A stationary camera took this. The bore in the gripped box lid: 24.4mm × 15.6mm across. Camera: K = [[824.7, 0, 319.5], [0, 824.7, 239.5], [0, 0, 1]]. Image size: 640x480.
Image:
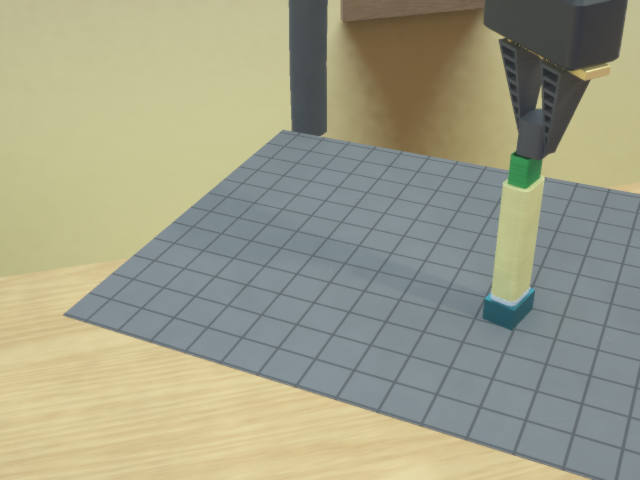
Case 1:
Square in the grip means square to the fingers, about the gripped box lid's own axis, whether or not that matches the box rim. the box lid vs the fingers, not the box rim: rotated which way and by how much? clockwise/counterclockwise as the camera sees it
counterclockwise, 29.4°
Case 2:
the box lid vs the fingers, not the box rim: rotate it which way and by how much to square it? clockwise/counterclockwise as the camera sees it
clockwise, 29.4°
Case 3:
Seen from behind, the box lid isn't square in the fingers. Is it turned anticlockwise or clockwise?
anticlockwise
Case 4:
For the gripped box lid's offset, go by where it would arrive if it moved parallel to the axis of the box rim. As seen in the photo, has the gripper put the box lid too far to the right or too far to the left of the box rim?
It has put it too far to the right.
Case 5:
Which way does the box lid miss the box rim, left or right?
right
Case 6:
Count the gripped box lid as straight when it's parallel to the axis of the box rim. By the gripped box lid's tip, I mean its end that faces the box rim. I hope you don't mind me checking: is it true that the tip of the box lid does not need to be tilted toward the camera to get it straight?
Yes
